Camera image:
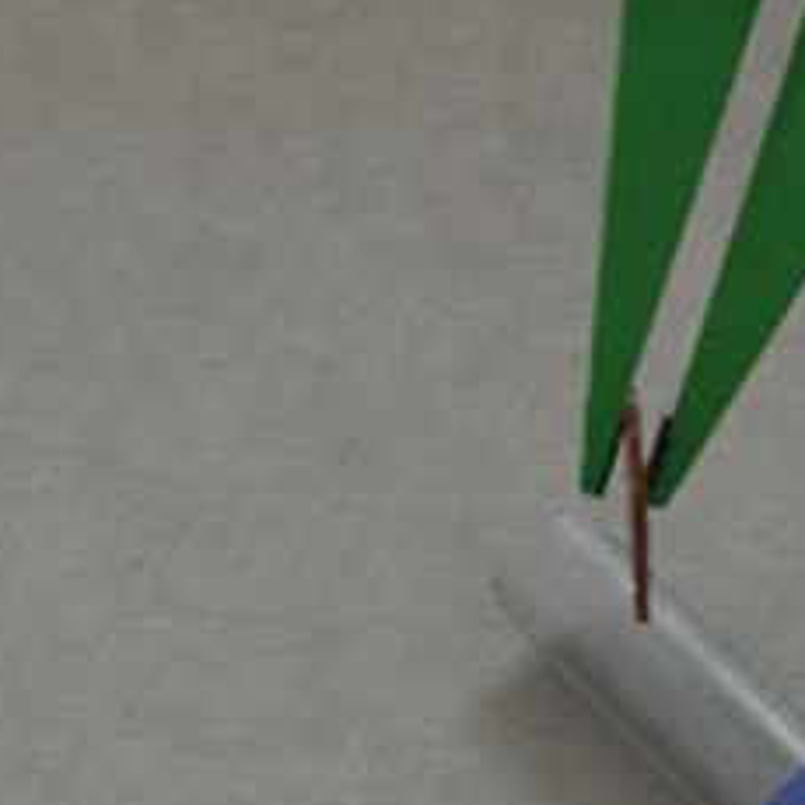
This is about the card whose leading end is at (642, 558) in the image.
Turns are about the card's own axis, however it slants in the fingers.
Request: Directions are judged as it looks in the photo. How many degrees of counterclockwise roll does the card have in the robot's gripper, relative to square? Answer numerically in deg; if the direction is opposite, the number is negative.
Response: 16
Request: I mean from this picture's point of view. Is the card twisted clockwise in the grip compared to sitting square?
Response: no
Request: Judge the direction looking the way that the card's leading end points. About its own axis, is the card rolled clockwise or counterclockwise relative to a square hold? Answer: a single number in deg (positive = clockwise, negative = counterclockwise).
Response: 16
